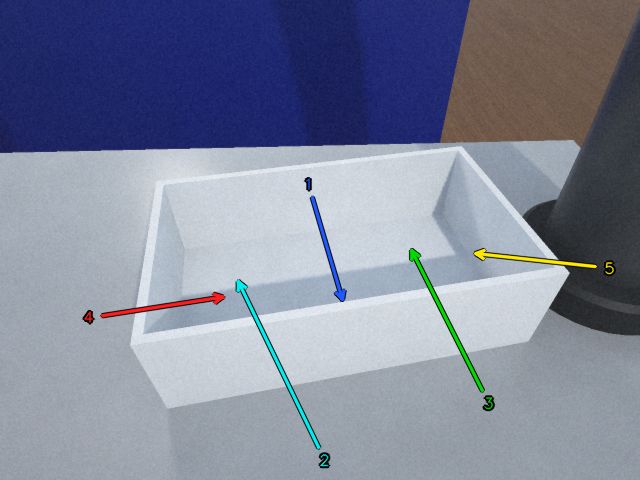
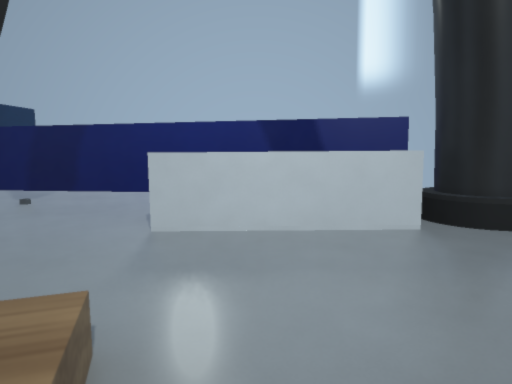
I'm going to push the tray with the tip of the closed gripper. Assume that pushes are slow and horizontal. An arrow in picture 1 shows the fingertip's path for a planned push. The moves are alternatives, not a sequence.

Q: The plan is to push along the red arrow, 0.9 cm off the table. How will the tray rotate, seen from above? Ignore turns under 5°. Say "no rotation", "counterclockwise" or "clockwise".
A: no rotation

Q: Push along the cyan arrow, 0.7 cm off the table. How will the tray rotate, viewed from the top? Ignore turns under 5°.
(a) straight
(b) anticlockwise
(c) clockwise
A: c
